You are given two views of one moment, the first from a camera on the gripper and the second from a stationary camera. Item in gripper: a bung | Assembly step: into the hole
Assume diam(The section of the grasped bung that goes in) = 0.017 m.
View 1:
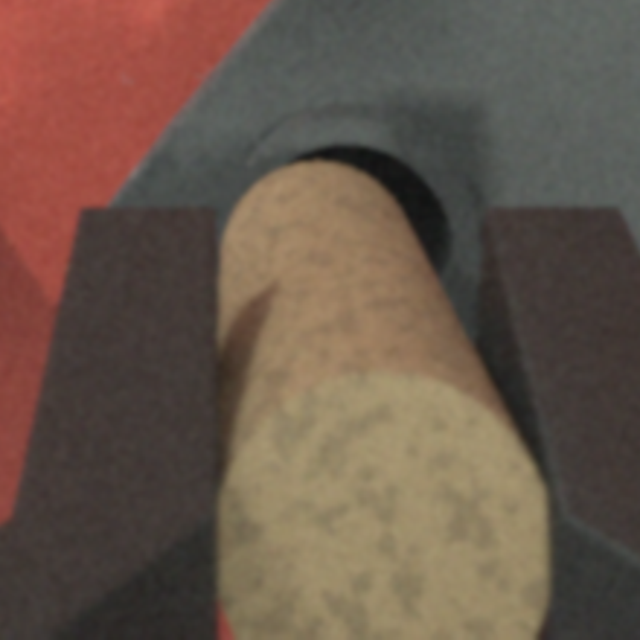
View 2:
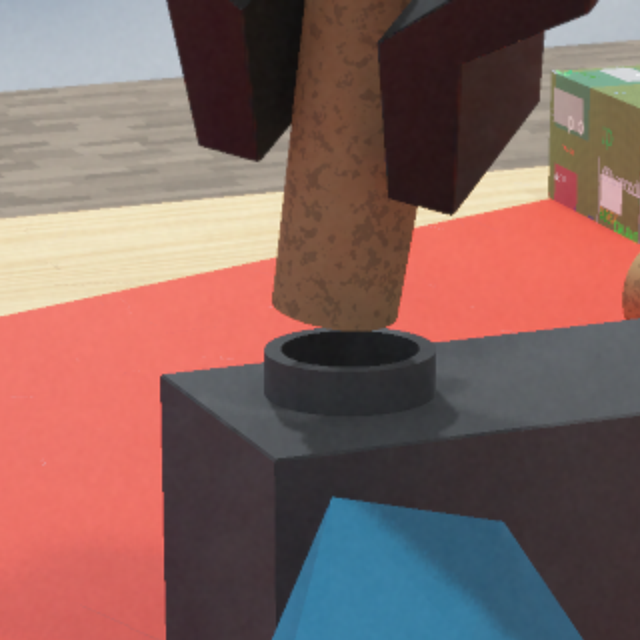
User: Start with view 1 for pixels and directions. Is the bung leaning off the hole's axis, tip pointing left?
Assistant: yes

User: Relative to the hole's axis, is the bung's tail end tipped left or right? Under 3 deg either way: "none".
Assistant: right
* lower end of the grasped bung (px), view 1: [318, 262]
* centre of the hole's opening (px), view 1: [350, 249]
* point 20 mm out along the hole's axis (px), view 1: [333, 336]
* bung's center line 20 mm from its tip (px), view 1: [339, 357]
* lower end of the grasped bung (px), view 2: [334, 308]
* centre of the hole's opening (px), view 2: [350, 348]
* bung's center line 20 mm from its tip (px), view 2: [357, 154]
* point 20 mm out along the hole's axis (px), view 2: [350, 190]
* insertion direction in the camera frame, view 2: [0.02, 0.94, 0.35]
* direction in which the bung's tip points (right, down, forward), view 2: [-0.12, 0.90, 0.42]
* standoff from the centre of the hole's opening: 4.8 mm
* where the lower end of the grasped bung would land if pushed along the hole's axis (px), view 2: [334, 345]
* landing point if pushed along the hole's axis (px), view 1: [322, 243]

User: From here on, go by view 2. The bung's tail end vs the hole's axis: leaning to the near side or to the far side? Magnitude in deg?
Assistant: 4.4 deg to the near side

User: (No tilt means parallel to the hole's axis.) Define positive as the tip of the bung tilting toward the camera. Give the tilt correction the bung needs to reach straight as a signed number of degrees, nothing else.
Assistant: 4.4
